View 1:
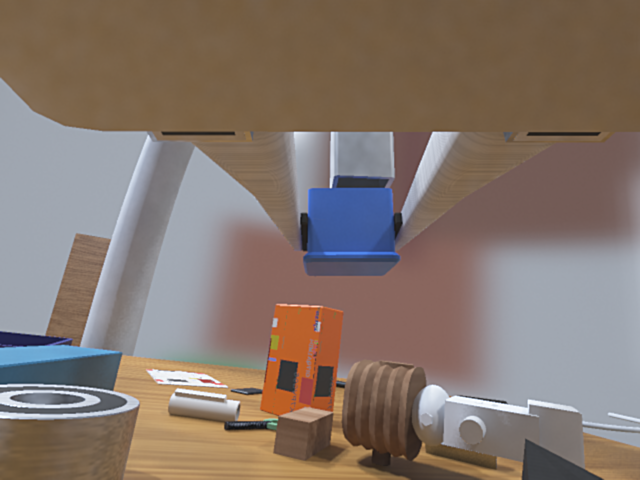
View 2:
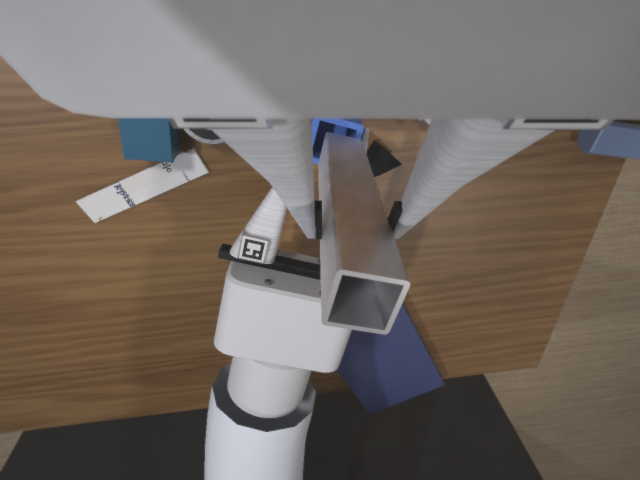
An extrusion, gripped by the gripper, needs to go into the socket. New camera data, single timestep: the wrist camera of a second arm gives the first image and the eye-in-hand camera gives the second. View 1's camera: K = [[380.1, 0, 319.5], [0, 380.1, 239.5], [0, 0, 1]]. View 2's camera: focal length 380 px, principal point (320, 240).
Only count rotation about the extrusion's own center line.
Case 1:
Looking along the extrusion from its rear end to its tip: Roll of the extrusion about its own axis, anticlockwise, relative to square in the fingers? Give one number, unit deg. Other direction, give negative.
-13
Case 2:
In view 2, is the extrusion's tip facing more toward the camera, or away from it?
Away
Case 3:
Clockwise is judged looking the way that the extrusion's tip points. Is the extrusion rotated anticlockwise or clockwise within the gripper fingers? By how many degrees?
Clockwise, 13°
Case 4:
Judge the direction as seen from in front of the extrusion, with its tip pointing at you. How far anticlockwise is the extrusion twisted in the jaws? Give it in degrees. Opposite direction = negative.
13
